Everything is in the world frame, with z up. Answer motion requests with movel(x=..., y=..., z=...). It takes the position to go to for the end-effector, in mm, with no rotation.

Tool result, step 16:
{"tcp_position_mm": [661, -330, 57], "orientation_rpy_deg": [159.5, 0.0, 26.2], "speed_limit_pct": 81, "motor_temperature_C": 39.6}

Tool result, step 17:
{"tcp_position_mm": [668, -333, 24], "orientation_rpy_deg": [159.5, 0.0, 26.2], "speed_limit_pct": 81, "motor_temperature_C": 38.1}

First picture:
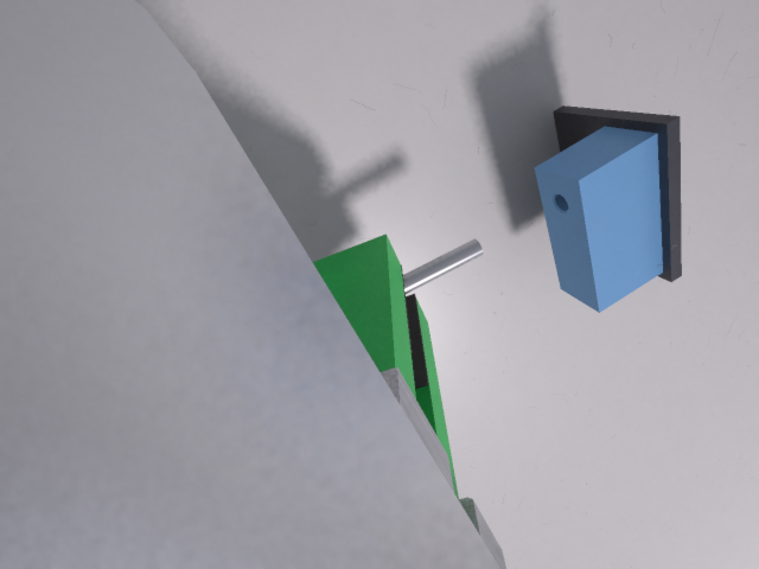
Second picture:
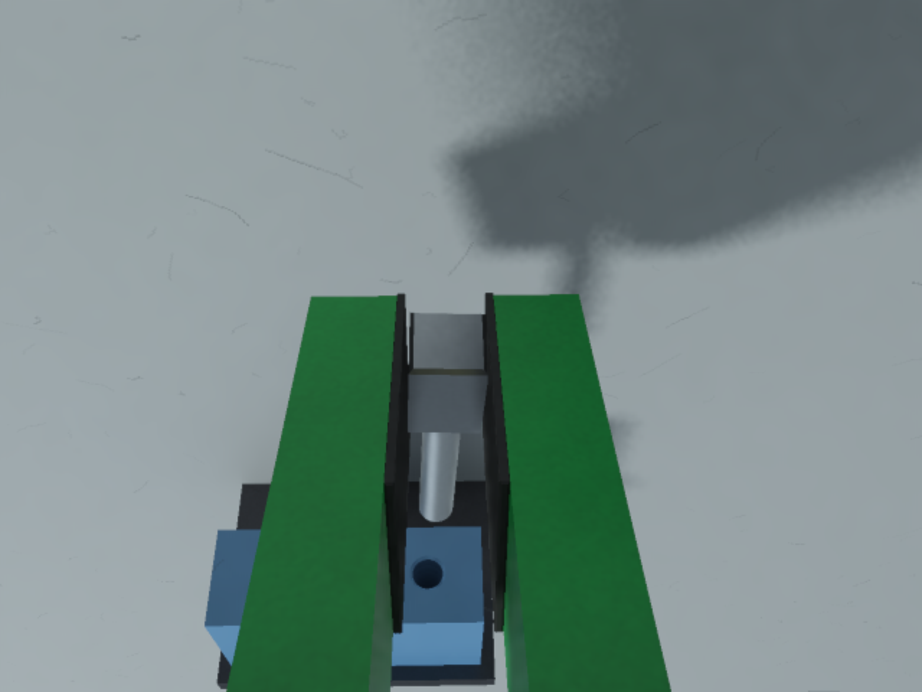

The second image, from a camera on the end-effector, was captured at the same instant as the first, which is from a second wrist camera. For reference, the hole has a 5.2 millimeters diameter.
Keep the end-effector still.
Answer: movel(x=668, y=-333, z=24)
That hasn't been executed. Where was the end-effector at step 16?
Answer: [661, -330, 57]
